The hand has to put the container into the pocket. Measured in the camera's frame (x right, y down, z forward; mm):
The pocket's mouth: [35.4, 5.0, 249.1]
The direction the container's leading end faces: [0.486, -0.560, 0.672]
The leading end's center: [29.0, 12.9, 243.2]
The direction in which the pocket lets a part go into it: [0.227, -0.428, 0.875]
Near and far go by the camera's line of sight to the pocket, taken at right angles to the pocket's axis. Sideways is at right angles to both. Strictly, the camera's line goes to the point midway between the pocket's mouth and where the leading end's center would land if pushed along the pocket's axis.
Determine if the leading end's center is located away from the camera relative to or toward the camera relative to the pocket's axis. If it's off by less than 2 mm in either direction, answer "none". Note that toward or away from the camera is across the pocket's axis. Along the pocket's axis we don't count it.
Away
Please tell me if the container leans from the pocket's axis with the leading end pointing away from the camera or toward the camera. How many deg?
Toward, 15°
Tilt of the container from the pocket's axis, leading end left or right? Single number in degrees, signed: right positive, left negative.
14
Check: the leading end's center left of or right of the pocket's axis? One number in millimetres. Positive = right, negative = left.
-3.5
